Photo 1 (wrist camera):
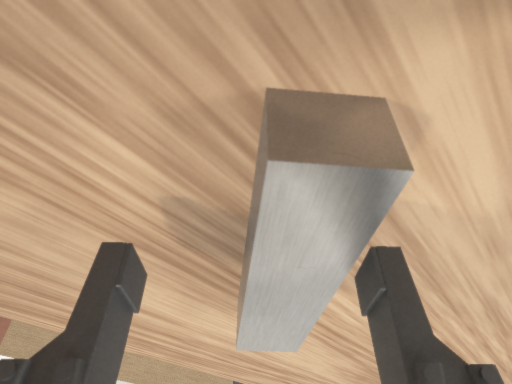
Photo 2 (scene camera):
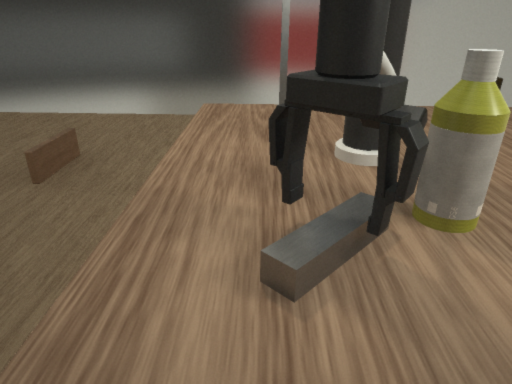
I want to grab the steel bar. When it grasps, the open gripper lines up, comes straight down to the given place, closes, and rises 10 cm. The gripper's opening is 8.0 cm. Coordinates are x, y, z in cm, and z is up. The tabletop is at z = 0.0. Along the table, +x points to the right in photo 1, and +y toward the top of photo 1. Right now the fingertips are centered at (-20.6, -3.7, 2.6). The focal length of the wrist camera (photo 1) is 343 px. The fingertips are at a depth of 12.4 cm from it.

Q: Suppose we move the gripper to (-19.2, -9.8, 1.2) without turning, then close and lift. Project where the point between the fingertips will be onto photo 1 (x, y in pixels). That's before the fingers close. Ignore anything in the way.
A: (279, 295)

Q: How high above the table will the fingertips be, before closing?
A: 1.2 cm

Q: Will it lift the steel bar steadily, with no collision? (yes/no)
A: no
